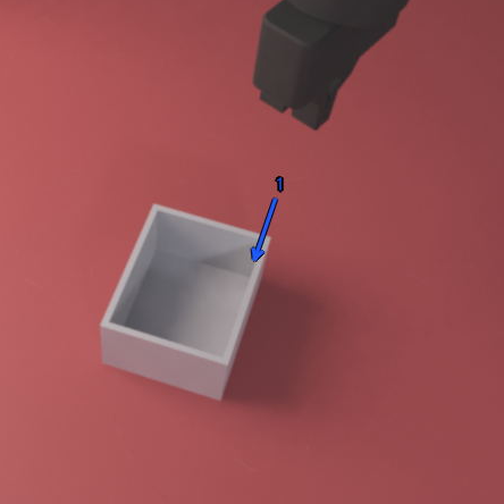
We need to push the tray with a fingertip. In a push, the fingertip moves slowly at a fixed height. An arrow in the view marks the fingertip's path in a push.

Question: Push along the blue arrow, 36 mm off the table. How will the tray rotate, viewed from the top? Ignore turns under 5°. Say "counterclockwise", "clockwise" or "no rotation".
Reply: clockwise
